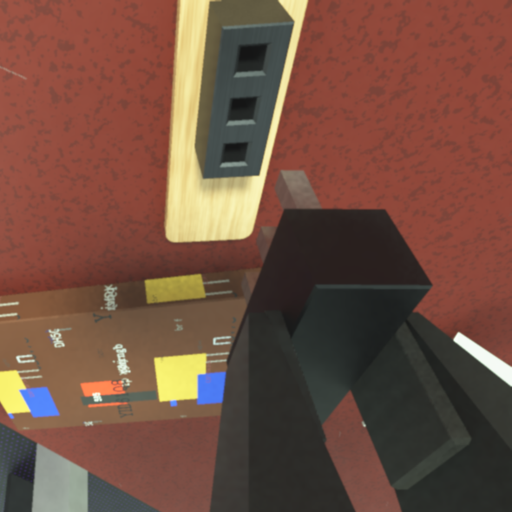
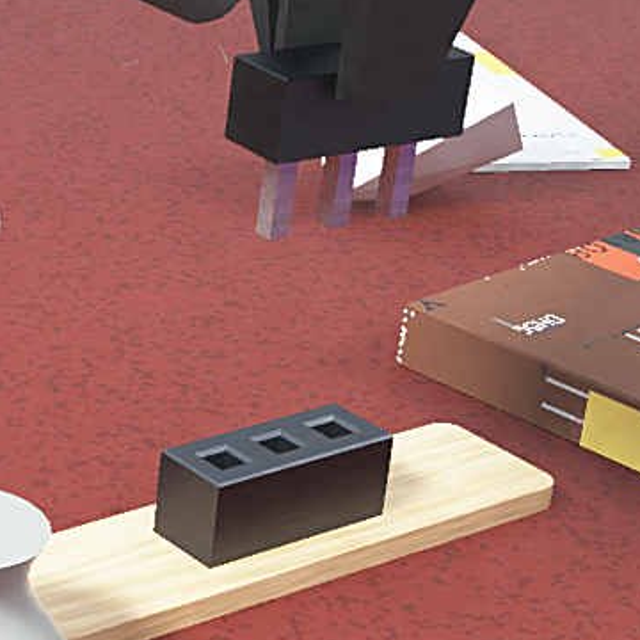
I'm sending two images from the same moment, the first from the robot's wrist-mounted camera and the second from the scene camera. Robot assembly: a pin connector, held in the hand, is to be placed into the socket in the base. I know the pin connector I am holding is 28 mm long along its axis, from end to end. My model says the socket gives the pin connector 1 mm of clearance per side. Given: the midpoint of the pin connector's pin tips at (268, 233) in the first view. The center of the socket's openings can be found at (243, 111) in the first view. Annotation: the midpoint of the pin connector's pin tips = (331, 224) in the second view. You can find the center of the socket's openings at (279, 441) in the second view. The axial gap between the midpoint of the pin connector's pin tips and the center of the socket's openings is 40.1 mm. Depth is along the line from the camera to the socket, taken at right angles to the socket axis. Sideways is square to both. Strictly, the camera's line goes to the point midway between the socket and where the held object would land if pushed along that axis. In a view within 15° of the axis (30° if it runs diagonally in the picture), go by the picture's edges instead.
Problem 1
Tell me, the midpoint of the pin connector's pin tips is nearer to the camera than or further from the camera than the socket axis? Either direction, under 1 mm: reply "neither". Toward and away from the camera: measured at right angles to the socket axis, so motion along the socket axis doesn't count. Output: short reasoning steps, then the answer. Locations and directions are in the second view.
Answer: The second view: leading end at (331, 224), socket at (279, 441)
The first view: leading end at (268, 233), socket at (243, 111)
Let g be the gap along the axis, d the offset away from the second view's camera, and s the offset to the right in the second view
s ≈ 3.9 mm
In the second view it looks 35.3 mm out along the axis: 0.9 g + 0.43 d = 35.3
In the first view it looks 21.4 mm out along the axis: 0.55 g + 0.8 d + 0.24 s = 21.4
Solving: g = 40.2 mm, d = -2.1 mm
=> nearer

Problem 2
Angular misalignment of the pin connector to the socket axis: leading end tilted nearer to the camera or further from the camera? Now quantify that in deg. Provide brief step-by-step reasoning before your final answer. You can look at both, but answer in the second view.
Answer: Leading end at (331, 224)
10 mm back along its center line: (340, 164)
If it were straight, that would be at (339, 164)
The difference has a component of 0.1 px nearer to the camera
At about 2.07 px/mm, that's 0.1 / 2.07 = 0.0 mm
Its tail end leans asin(0.0 / 10) = 0° that way
=> 0 deg

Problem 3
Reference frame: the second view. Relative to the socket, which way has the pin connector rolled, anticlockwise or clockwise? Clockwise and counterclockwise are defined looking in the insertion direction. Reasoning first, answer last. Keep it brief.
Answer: Across its leading end, its midline runs from (262, 236) to (398, 212)
Matched to the socket, that would run from (266, 238) to (394, 210)
So it's rolled about 4° clockwise
=> clockwise
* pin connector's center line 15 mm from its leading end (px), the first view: (291, 299)
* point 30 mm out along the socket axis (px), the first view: (278, 191)
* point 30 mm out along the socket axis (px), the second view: (300, 275)
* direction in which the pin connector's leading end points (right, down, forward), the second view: [-0.06, 0.89, 0.44]
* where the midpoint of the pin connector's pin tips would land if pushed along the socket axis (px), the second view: (302, 449)
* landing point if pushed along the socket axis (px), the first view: (224, 117)
